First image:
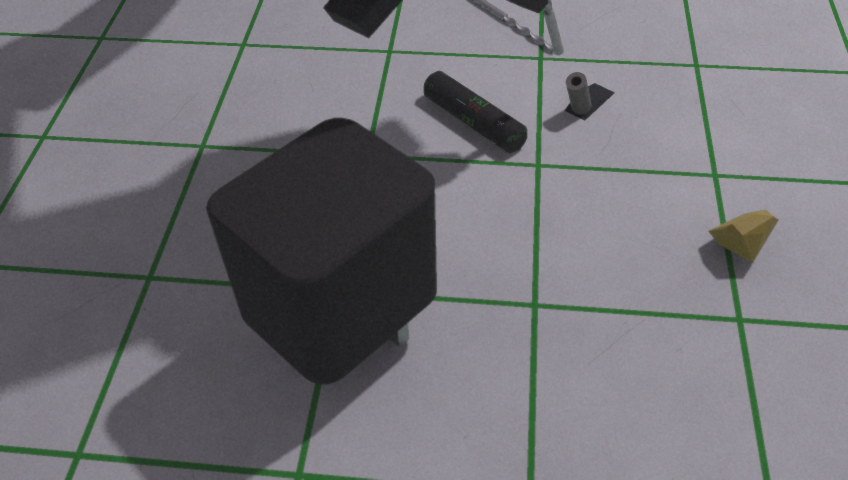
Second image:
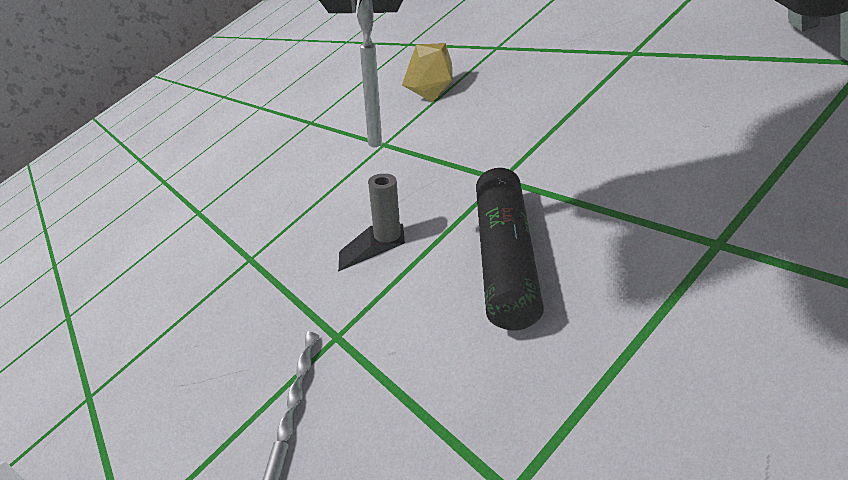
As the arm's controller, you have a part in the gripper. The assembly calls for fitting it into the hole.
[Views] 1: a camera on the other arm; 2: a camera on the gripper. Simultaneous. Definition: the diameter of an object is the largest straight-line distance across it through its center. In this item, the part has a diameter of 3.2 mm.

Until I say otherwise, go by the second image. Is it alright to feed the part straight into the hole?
Not yet. Shift the part 0.9 mm to the right and 5.3 mm away from the viewer. Then slide it straight in.
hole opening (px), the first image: (576, 81)
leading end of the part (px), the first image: (559, 51)
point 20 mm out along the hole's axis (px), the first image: (568, 47)
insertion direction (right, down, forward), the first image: [0.28, 0.36, 0.89]
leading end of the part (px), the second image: (375, 144)
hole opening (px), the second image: (382, 180)
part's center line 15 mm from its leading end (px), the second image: (370, 80)
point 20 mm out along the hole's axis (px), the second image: (375, 105)
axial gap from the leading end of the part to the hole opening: 12.9 mm
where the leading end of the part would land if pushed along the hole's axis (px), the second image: (379, 192)
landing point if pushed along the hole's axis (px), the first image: (564, 73)

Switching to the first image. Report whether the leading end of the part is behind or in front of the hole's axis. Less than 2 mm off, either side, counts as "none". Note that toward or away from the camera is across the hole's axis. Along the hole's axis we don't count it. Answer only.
behind

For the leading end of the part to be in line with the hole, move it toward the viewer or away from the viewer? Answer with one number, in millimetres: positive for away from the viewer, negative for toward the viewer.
-4.3
